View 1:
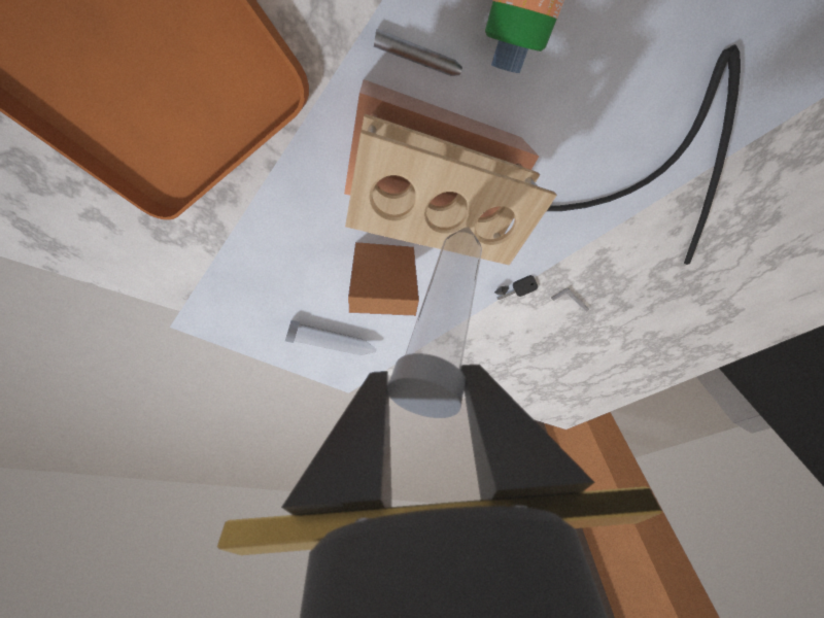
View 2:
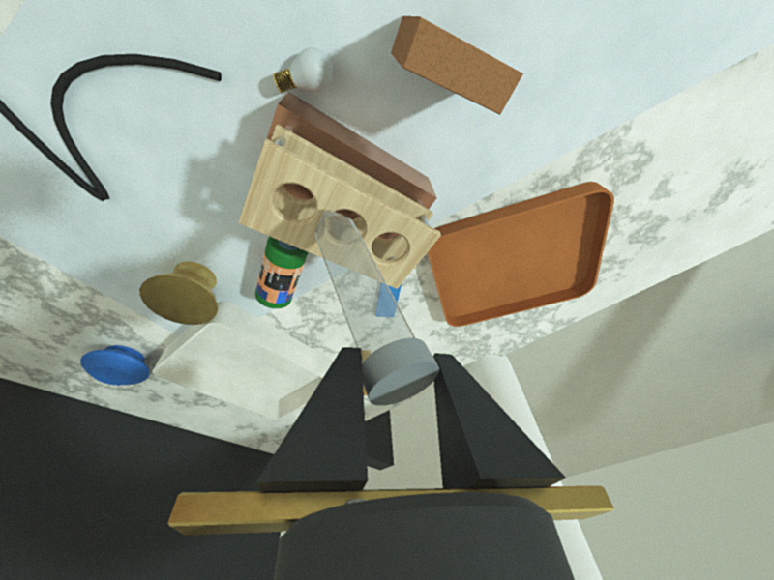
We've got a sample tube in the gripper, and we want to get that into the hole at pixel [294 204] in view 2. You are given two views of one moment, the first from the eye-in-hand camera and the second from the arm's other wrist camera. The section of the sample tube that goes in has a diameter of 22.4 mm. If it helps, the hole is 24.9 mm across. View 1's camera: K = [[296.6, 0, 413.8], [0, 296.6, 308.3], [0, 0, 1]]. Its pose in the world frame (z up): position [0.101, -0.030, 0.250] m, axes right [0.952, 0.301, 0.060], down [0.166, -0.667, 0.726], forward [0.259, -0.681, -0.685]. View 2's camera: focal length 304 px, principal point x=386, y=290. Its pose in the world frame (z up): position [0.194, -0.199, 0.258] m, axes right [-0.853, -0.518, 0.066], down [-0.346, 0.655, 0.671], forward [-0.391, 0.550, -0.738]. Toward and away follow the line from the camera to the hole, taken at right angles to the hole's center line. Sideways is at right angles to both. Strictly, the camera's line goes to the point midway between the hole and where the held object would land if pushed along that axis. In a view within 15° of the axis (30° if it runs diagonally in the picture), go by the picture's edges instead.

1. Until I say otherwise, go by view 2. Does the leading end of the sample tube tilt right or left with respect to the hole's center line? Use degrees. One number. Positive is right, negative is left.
-18
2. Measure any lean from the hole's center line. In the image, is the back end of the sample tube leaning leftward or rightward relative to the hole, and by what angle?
Rightward, 18°
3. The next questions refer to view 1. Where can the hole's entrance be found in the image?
x=496, y=226
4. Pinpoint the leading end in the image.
x=466, y=231
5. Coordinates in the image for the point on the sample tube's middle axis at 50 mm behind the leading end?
x=452, y=283
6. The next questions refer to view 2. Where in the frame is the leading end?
x=327, y=213
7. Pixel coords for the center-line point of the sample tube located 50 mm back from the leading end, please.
x=352, y=268
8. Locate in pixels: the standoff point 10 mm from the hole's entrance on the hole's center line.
x=291, y=213
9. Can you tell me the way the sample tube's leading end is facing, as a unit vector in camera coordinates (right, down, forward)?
[-0.36, -0.68, 0.63]
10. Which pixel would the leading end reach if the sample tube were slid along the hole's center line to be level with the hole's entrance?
x=327, y=210
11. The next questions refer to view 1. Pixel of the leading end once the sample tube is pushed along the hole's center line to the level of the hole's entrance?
x=465, y=227
